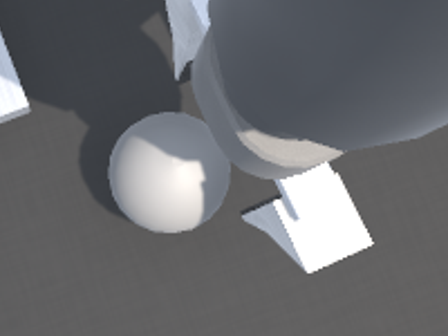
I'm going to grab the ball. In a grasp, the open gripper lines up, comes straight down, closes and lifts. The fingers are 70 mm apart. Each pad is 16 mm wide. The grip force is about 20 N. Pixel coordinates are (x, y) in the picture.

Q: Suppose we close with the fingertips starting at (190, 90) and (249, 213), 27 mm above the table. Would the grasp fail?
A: Yes
